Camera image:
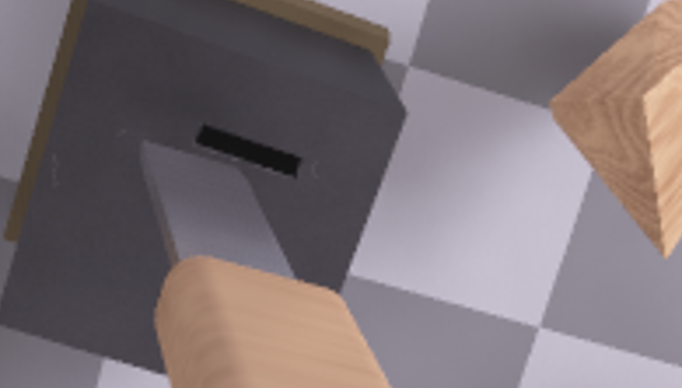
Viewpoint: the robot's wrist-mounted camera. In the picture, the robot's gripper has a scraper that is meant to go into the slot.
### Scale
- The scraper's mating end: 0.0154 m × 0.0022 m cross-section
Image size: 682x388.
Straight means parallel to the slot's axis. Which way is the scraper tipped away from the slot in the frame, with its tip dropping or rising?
rising
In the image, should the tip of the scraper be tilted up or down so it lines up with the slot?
down
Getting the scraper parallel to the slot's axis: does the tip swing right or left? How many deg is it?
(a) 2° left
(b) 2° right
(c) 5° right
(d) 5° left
c
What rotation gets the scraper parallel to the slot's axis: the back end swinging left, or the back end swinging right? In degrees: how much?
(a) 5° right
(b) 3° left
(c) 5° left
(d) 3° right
c
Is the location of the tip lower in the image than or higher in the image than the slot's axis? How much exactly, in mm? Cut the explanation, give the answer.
2 mm higher
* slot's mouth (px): [249, 152]
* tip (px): [188, 156]
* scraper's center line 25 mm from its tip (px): [207, 205]
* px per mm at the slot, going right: 6.4
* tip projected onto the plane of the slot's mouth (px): [187, 141]
